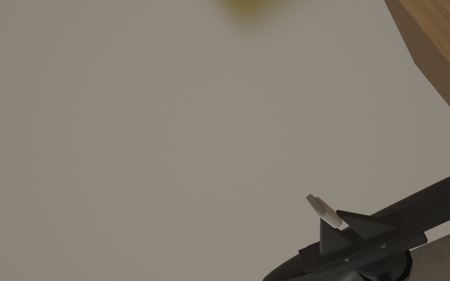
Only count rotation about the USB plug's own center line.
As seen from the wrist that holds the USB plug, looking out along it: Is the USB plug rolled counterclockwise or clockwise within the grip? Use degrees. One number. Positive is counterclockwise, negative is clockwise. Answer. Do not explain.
-18
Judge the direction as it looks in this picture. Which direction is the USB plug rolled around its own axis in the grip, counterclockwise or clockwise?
counterclockwise
